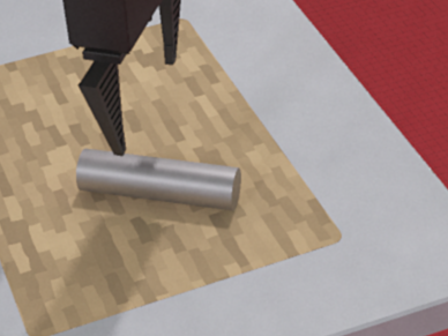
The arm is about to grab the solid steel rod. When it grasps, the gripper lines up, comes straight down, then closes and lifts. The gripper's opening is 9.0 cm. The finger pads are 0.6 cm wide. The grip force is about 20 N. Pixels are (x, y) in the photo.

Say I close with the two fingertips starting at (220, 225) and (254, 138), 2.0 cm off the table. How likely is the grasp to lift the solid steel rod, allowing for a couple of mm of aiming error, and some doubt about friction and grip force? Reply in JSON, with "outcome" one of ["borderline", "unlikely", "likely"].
{"outcome": "unlikely"}
